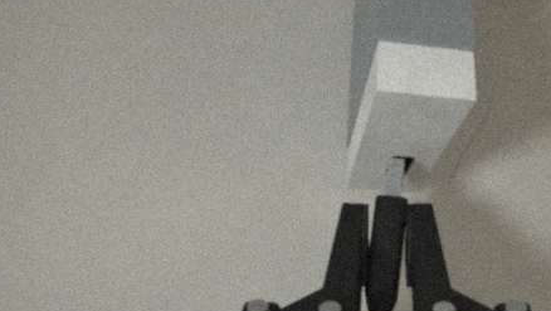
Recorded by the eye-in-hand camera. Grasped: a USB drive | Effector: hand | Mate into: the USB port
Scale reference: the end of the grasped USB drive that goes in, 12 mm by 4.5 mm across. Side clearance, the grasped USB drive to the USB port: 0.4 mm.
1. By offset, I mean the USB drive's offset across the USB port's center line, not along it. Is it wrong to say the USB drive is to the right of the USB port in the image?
Yes
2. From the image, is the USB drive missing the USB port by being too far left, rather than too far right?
Yes
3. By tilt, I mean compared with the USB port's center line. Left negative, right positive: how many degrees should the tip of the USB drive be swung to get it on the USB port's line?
-6°
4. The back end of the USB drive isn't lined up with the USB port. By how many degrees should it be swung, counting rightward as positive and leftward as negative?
+6°
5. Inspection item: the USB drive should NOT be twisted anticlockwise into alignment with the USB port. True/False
True
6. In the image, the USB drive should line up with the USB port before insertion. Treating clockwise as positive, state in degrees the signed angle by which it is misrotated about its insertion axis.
-9°
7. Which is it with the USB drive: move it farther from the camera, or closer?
Move it farther from the camera, 3 mm.
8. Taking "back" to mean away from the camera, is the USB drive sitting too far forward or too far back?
too far forward
